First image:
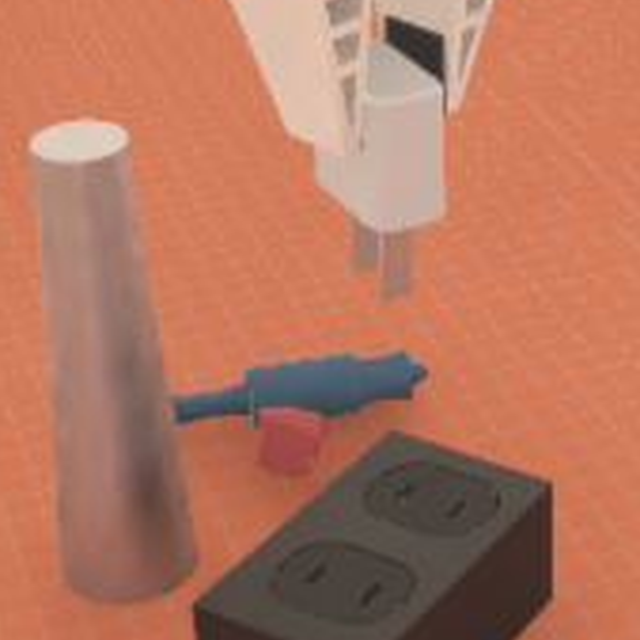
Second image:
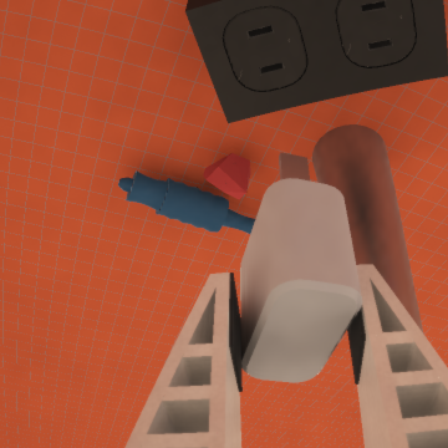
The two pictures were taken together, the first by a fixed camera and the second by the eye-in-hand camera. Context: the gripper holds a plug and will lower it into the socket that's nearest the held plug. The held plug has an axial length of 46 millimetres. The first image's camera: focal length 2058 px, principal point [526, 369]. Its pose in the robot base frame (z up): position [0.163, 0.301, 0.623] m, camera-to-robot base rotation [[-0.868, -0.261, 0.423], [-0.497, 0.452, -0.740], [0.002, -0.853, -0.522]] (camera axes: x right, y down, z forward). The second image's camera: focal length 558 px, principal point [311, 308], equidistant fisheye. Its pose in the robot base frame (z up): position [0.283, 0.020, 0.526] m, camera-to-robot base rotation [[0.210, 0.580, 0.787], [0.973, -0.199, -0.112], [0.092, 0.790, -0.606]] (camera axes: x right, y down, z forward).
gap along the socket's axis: 48 mm
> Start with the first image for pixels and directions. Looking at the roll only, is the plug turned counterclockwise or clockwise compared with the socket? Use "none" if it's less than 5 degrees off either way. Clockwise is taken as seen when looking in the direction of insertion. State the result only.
clockwise
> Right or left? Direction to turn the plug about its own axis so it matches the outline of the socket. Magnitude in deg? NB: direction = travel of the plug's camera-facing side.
right, 30.1 degrees
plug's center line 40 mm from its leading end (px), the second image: [296, 315]
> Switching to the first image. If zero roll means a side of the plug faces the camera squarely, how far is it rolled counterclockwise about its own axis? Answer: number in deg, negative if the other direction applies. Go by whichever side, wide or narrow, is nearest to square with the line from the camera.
+25.7
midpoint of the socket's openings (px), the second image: [265, 50]
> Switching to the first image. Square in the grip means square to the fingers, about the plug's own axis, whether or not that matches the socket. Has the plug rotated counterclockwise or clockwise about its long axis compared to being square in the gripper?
clockwise
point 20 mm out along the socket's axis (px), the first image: [429, 417]
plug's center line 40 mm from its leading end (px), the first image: [376, 95]
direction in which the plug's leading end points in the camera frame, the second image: [-0.08, -0.79, 0.61]
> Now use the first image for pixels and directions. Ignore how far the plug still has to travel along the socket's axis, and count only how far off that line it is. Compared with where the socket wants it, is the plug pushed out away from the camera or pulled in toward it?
Pushed out
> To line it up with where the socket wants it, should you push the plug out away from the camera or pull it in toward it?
Pull in
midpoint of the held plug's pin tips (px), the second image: [284, 177]
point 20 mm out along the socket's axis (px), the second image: [268, 83]
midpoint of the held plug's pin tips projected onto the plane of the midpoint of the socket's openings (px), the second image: [275, 78]
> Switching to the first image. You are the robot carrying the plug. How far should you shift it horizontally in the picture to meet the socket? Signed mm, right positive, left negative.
+8 mm
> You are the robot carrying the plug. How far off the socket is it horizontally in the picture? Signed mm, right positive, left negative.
-8 mm
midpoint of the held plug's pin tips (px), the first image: [382, 284]
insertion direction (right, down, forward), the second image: [-0.09, -0.79, 0.61]
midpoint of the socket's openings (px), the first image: [431, 498]
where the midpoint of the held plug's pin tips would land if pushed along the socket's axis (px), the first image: [390, 486]
